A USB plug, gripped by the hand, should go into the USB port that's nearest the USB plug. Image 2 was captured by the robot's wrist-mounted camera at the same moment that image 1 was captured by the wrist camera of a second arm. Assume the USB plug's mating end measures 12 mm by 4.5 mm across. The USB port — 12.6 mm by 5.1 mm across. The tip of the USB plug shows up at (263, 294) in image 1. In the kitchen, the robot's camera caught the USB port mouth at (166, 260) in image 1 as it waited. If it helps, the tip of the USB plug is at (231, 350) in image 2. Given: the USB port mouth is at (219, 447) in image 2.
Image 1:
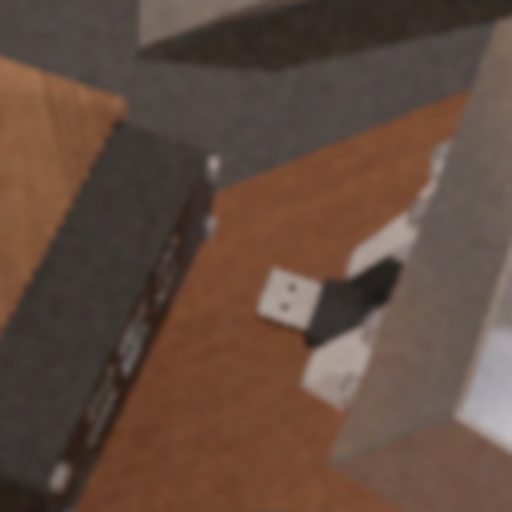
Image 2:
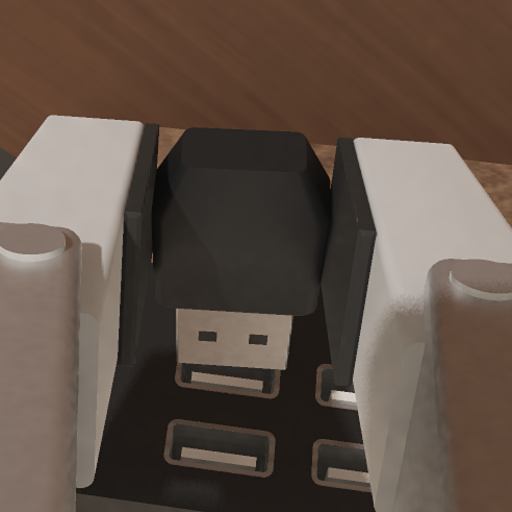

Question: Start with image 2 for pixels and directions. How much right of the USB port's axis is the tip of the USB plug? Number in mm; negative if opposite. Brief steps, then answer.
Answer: Leading end at (231, 350), USB port at (219, 447)
Gap along the axis ≈ 23.9 mm
Pushed straight in, it lands at (218, 447)
Its miss has a component of 1.5 px left
Scale that way ≈ 7.85 px/mm
Offset = 1.5 / 7.85 = 0.2 mm
=> -0.2
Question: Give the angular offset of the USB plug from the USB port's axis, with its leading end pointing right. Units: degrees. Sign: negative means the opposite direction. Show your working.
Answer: Leading end at (231, 350)
30 mm back along its center line: (243, 162)
If it were straight, that would be at (256, 172)
The difference has a component of 14.8 px left
At about 11.38 px/mm, that's 14.8 / 11.38 = 1.3 mm
Its back end leans asin(1.3 / 30) = 2° that way, so its leading end points right
=> +2
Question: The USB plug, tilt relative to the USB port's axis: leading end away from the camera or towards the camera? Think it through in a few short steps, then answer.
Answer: Leading end at (231, 350)
30 mm back along its center line: (243, 162)
If it were straight, that would be at (256, 172)
The difference has a component of 8.4 px away from the camera
At about 8.52 px/mm, that's 8.4 / 8.52 = 1.0 mm
Its back end leans asin(1.0 / 30) = 2° that way, so its leading end points towards the camera
=> Towards
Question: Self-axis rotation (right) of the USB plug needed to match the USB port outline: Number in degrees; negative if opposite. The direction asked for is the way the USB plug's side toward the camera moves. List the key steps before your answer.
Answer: Across its leading end, its midline runs from (177, 346) to (286, 353)
Matched to the USB port, that would run from (177, 344) to (286, 355)
So it's rolled about 3° right
=> -3
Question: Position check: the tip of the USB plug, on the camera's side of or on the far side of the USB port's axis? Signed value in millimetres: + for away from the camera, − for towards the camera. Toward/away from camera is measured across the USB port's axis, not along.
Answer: 0.0
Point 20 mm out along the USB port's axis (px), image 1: (247, 289)
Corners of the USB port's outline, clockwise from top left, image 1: (176, 233), (176, 245), (155, 287), (156, 276)
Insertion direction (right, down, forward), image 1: [-0.92, -0.33, 0.20]
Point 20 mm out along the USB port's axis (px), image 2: (231, 368)
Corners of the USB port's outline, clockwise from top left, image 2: (173, 423), (270, 436), (267, 473), (168, 459)
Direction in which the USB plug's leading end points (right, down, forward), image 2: [0.05, 0.64, 0.77]
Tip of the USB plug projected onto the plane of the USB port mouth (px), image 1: (166, 260)
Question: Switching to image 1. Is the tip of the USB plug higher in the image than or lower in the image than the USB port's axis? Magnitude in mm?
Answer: 0.2 mm higher
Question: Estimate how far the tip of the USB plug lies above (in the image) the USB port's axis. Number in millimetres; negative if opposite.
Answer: +0.2
